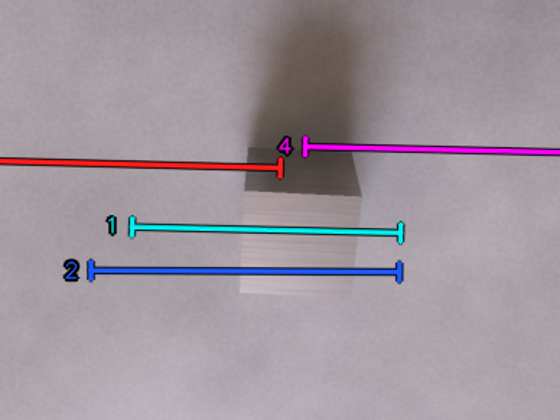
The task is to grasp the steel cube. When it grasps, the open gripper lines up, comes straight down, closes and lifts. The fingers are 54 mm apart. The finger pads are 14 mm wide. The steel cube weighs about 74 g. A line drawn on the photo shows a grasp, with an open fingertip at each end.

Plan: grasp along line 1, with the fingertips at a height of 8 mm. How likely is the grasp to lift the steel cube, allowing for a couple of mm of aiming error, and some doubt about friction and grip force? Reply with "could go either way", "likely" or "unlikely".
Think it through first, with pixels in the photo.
Open fingertips: [132, 226] and [400, 232]
Way in: clear.
The fingers overlap it by 13 mm from their tips.
Width at the pads: 20 mm
Once gripped, the pads press on it head-on.
Weight: about 74 g
Center of mass: [297, 219], 6 mm horizontally from the middle of where it's gripped
The pads can hold that.
Answer: likely
